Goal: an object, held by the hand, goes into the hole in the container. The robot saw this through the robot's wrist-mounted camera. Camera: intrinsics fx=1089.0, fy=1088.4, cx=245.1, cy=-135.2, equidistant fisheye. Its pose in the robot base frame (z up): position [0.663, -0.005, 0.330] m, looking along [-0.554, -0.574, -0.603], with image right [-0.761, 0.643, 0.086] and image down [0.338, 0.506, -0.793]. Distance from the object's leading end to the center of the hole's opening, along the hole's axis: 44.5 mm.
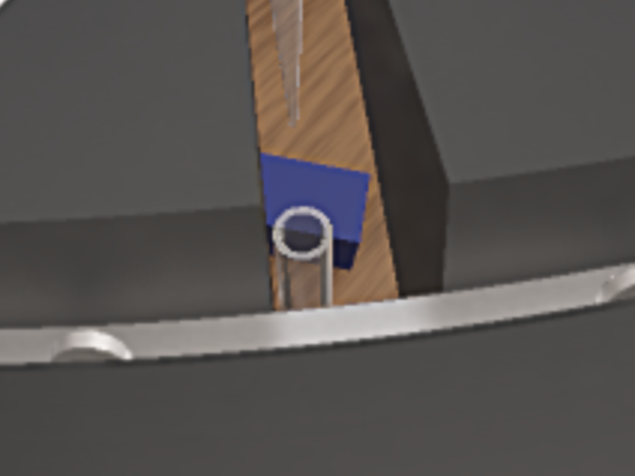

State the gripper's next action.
It's lined up and straight, so guide it straight in.
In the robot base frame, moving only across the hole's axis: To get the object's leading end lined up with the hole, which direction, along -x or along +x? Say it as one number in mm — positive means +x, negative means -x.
-1
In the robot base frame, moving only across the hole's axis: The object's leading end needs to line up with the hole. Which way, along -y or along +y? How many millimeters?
0 mm
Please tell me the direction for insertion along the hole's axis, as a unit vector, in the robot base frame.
[-0.20, 0.00, -0.98]
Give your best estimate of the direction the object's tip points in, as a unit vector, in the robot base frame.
[-0.20, 0.00, -0.98]
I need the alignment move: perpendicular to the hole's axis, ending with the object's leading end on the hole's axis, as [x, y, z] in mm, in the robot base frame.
[-1.0, -0.3, 0.2]
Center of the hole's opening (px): (302, 232)
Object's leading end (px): (293, 124)
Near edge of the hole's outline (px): (303, 252)
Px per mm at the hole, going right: 4.9
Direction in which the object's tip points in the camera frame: [0.06, 0.71, 0.70]
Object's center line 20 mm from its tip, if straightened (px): (289, 57)
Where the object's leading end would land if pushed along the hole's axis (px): (299, 236)
